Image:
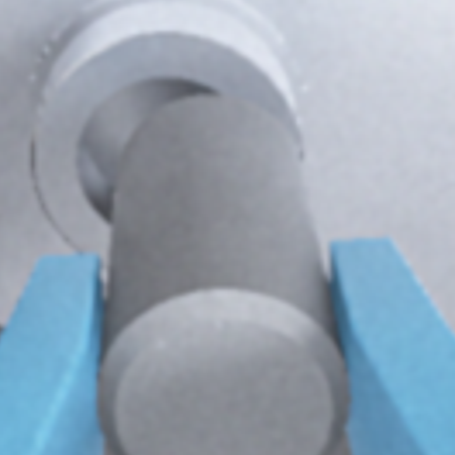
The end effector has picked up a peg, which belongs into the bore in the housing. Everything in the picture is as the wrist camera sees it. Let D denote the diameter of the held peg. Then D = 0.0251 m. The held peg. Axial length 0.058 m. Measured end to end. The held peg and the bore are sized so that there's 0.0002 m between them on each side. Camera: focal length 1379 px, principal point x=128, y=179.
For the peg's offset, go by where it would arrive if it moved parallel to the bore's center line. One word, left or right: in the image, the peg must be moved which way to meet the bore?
left
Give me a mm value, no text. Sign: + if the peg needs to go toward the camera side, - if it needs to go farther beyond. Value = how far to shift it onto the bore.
-0.8
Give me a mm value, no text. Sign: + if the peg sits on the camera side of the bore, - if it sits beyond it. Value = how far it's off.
0.8
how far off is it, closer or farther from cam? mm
closer, 0.8 mm
